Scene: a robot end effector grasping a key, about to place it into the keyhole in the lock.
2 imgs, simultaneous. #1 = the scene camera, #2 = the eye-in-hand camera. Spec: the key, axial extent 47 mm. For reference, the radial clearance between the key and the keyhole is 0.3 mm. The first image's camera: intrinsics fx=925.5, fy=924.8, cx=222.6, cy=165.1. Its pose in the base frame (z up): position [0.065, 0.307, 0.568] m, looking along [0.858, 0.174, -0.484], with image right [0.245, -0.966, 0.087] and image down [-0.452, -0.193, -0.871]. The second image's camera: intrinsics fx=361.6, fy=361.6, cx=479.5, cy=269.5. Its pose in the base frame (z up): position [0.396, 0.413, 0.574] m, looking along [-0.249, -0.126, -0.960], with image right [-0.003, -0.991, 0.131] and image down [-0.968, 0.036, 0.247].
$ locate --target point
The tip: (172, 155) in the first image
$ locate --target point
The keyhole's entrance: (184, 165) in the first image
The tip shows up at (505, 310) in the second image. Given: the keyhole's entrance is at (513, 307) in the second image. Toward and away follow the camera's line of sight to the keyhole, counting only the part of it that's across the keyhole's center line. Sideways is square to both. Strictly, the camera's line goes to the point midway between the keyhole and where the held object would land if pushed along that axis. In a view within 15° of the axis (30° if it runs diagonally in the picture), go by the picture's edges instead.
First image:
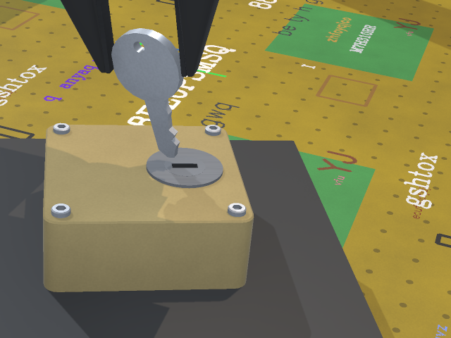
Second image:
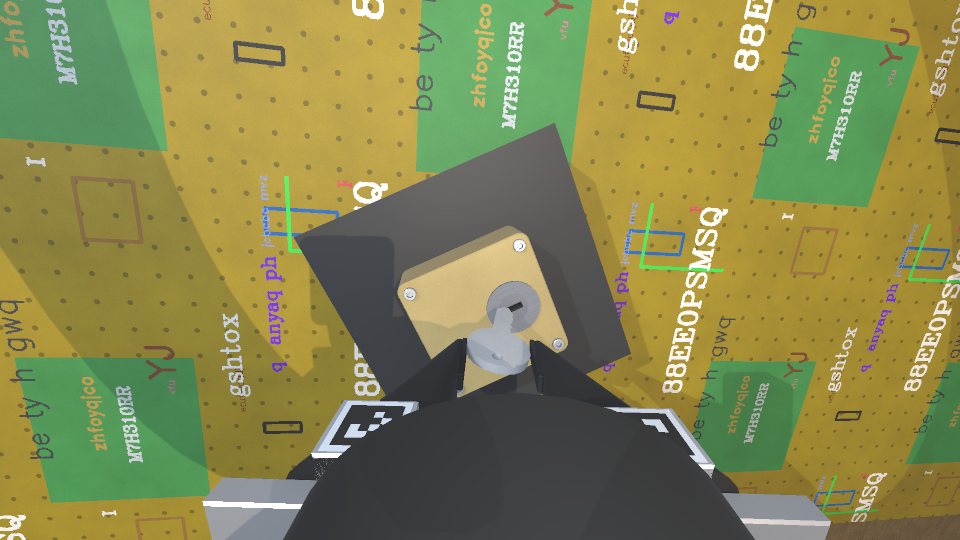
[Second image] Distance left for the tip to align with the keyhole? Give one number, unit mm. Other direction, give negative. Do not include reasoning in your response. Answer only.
-3.9
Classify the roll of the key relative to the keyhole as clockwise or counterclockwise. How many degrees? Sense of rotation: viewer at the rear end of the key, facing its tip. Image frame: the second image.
34° clockwise
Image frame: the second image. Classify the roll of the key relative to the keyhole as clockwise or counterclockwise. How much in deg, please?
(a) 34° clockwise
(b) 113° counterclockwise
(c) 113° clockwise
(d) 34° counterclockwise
a
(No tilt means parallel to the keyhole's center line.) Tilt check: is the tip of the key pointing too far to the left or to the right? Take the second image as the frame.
right
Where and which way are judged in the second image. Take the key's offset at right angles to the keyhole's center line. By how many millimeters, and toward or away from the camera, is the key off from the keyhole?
2.5 mm toward the camera.
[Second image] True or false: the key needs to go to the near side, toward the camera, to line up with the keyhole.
False
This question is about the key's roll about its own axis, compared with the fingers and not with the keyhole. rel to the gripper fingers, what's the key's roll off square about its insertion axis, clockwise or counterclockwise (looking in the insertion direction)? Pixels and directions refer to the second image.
clockwise
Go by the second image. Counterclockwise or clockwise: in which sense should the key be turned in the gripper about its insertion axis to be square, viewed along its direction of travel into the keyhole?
Counterclockwise
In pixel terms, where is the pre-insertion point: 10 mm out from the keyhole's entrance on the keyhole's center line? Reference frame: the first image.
(186, 140)
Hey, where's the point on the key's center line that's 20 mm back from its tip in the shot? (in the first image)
(158, 104)
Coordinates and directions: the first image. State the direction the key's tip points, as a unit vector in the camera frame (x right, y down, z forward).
[0.21, 0.84, 0.50]
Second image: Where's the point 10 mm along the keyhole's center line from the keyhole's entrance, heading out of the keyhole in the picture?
(518, 315)
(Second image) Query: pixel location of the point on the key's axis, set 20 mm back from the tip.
(501, 330)
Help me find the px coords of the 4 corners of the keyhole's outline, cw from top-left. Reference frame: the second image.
(504, 308), (521, 301), (523, 306), (506, 314)
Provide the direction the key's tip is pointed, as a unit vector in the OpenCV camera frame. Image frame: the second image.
[0.15, -0.34, 0.93]
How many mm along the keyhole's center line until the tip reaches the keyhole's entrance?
2.9 mm
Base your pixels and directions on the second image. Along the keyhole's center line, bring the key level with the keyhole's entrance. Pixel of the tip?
(504, 307)
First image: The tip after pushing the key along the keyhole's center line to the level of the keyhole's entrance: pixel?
(172, 163)
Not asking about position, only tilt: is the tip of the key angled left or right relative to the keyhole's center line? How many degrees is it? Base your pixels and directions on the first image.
17° right
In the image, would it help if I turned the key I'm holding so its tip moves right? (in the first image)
No
